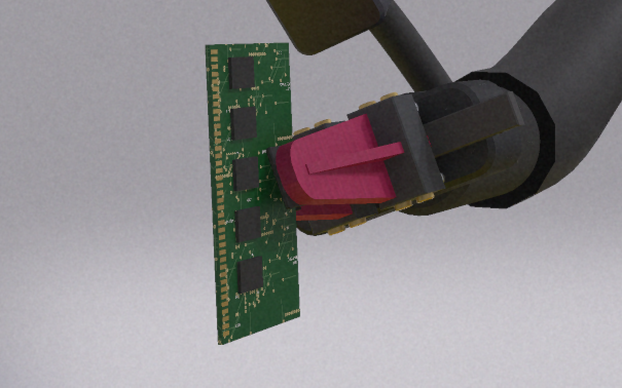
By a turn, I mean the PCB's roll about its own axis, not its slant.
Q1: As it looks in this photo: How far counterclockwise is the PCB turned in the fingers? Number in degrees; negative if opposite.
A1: -19
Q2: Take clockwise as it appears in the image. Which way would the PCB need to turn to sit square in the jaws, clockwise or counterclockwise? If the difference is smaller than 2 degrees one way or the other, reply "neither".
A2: counterclockwise
